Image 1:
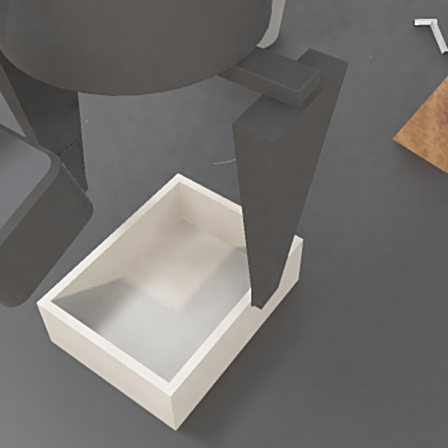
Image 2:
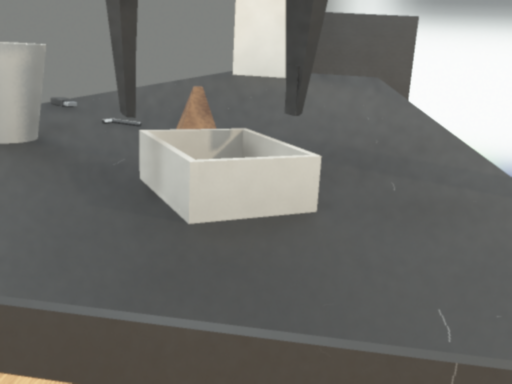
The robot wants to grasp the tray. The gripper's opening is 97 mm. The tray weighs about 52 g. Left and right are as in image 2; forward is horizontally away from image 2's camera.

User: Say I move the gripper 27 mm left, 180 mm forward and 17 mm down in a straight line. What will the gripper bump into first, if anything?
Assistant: Nothing
